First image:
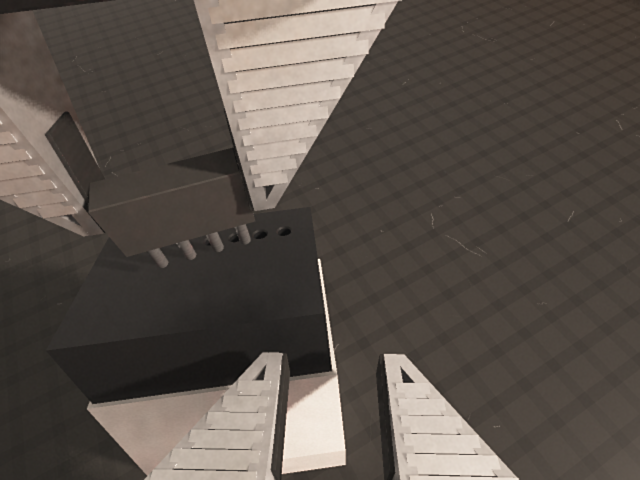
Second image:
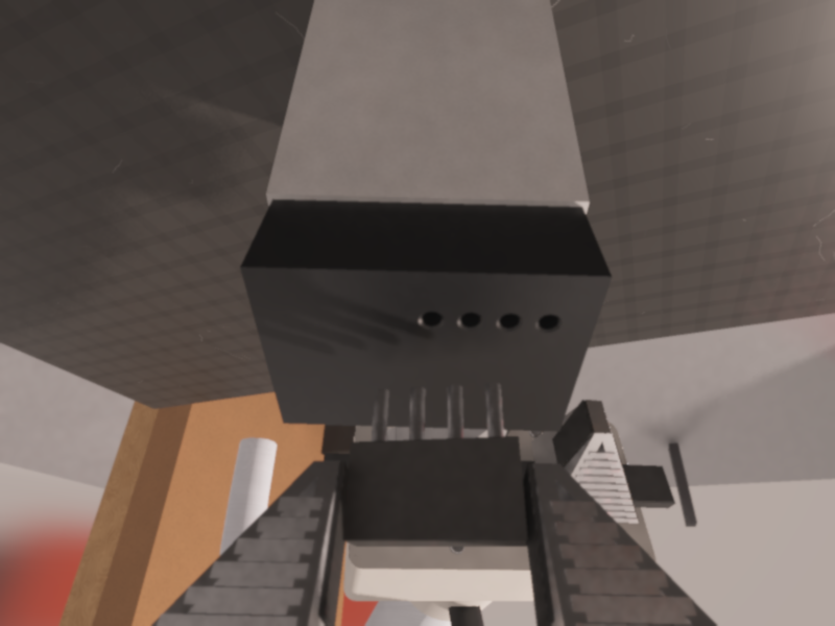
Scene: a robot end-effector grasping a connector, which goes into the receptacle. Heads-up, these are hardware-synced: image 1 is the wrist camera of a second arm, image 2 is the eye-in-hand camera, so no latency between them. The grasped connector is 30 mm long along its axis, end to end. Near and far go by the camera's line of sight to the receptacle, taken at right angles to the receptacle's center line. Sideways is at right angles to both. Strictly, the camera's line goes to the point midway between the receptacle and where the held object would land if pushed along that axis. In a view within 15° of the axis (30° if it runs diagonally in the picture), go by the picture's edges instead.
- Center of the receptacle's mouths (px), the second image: (490, 322)
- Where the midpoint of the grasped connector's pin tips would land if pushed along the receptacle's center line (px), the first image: (210, 267)
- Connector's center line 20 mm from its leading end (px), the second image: (435, 484)
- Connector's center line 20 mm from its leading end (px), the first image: (180, 207)
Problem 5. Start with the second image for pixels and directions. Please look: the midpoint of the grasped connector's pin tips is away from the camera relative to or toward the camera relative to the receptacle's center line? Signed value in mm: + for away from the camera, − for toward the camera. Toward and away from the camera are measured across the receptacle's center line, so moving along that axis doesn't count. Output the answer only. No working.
12.6
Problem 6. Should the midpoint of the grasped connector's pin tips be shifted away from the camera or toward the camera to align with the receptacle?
Toward
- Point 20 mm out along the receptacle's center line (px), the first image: (234, 182)
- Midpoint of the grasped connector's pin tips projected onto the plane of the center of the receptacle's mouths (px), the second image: (436, 366)
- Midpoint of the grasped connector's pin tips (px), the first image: (204, 251)
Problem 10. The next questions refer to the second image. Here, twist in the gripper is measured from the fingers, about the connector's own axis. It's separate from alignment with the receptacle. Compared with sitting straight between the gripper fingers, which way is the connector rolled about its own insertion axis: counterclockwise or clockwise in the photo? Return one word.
counterclockwise
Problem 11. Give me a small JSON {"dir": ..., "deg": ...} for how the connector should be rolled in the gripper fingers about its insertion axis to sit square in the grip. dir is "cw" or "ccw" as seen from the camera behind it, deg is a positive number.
{"dir": "cw", "deg": 9}
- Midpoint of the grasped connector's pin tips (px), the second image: (436, 388)
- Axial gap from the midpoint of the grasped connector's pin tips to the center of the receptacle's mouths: 6.4 mm
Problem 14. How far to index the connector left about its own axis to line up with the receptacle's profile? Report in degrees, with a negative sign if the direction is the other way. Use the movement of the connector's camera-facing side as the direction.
-11
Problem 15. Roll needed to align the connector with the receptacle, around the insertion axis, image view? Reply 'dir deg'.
cw 11
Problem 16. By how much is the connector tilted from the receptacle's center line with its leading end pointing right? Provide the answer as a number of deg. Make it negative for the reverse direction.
1
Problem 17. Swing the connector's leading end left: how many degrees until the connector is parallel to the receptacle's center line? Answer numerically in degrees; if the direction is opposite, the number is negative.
1
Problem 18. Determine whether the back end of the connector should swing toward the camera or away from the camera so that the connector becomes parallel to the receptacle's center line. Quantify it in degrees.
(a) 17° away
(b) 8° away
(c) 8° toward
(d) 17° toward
d
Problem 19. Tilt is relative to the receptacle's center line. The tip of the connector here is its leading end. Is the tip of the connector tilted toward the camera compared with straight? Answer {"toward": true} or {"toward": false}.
{"toward": true}
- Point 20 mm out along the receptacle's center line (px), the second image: (499, 399)
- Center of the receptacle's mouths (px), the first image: (247, 235)
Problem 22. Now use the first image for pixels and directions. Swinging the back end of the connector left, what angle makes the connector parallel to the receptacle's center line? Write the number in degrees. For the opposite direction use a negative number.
-4
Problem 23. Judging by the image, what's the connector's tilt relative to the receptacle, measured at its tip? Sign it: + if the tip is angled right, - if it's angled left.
4°
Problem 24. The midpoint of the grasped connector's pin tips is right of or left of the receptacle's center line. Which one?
Left
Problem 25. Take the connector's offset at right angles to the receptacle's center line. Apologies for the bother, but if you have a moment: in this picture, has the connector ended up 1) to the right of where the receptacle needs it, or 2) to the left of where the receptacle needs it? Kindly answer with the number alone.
2
